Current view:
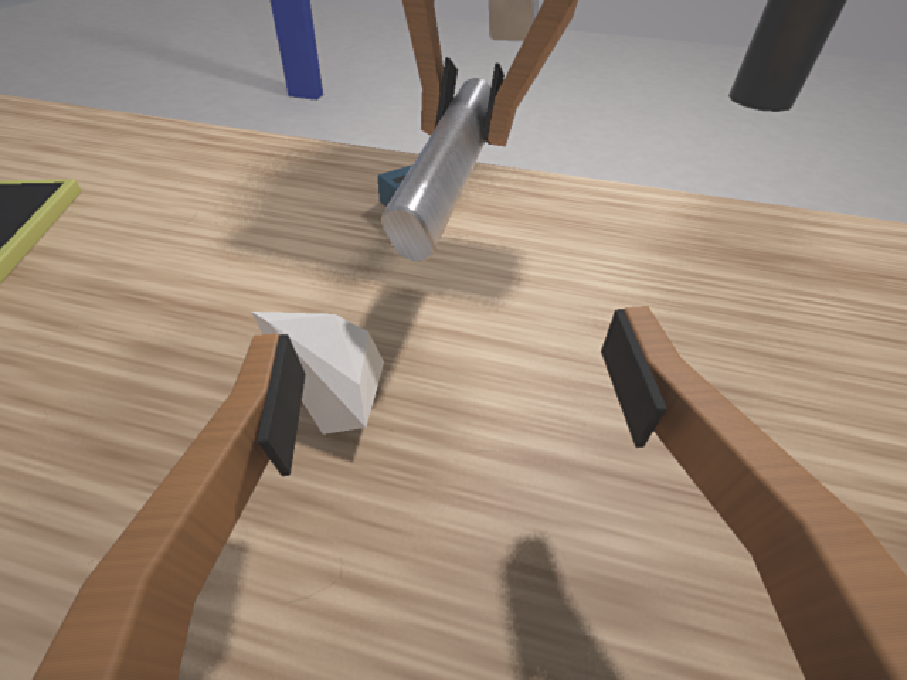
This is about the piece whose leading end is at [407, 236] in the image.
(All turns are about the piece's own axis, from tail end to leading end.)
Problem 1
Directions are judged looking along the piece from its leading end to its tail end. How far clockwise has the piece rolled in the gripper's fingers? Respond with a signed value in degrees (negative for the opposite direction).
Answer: -23

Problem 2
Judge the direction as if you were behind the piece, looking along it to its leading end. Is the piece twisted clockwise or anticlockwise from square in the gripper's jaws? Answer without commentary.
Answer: Clockwise

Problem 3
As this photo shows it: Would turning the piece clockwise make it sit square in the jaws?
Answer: Yes

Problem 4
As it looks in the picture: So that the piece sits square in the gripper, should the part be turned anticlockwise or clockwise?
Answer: Clockwise
